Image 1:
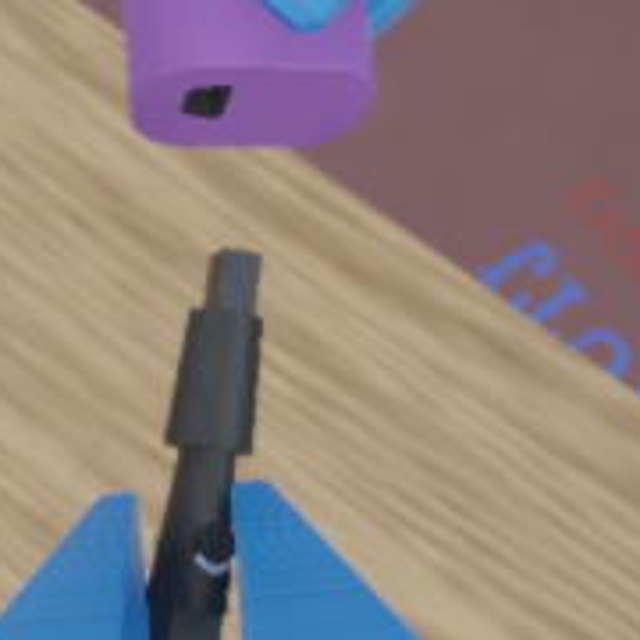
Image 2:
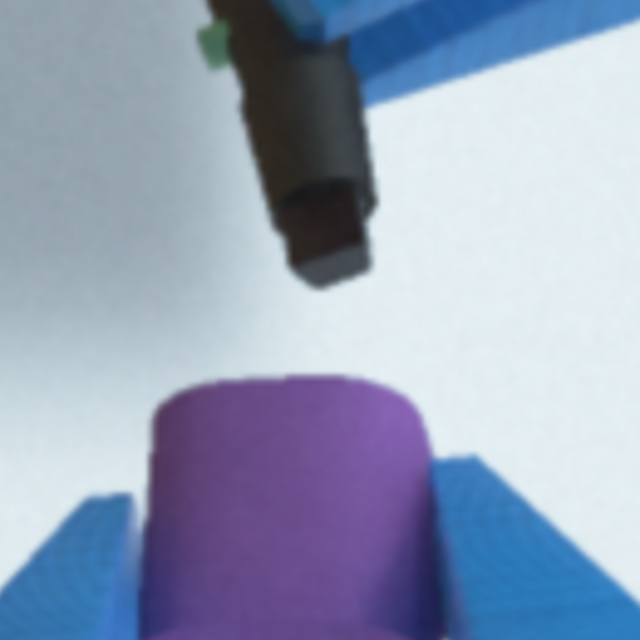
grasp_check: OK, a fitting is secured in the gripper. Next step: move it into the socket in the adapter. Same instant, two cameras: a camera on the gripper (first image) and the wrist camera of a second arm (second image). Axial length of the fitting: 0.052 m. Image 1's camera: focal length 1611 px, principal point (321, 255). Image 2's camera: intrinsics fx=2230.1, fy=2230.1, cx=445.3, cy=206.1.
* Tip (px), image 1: (234, 254)
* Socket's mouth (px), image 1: (205, 101)
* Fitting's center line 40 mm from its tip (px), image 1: (186, 600)
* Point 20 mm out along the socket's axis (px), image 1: (219, 255)
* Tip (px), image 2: (336, 269)
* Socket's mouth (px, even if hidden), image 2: (336, 477)
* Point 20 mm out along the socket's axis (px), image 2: (341, 277)
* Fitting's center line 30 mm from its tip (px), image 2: (290, 48)
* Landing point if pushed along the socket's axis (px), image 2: (331, 469)
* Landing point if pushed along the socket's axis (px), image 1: (220, 102)
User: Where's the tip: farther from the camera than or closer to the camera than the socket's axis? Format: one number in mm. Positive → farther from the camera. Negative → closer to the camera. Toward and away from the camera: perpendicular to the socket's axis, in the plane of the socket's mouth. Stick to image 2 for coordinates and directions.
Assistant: -1.8
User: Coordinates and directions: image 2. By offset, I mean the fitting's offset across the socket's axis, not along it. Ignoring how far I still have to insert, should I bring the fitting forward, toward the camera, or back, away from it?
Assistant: I should bring it back.
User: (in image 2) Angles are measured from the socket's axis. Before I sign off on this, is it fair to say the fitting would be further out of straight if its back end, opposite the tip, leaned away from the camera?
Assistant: Yes
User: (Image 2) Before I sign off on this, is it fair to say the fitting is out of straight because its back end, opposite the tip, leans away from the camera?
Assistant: Yes
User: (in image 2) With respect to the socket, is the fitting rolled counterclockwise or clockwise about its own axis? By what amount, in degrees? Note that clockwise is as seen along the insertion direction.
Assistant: Clockwise, 9 deg
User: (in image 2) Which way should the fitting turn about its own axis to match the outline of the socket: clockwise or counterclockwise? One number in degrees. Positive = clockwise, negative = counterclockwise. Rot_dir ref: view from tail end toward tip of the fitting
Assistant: -9
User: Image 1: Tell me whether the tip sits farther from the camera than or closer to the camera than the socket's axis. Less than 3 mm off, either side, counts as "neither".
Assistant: neither
